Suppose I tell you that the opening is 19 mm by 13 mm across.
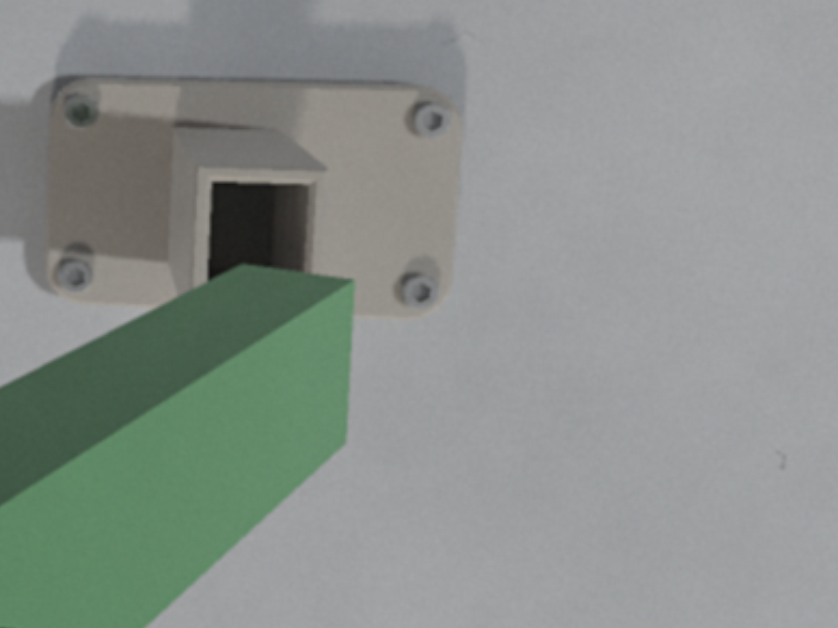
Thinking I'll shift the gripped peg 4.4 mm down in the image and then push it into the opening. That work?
Not yet. That move goes the wrong way. Swing the gripped peg's tail end 27° right, pivoting on its tip. Shift the gripped peg 4.4 mm up in the image. Then guide it straight in.
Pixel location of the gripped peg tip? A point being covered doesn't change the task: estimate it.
(295,351)
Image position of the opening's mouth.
(257,251)
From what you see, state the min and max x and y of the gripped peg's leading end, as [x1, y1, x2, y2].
[242, 268, 351, 435]
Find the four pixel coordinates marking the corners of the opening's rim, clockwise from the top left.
(212,181), (310,185), (302,320), (205,316)
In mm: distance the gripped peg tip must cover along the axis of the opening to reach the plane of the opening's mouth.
Unclear when looking along the axis: about 26 to 47 mm. A side view would help.
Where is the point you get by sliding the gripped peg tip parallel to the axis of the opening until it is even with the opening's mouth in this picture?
(256,282)
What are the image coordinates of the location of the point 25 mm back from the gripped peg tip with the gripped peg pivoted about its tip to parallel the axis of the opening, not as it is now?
(333,419)
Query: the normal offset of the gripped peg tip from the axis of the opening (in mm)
4.4 mm
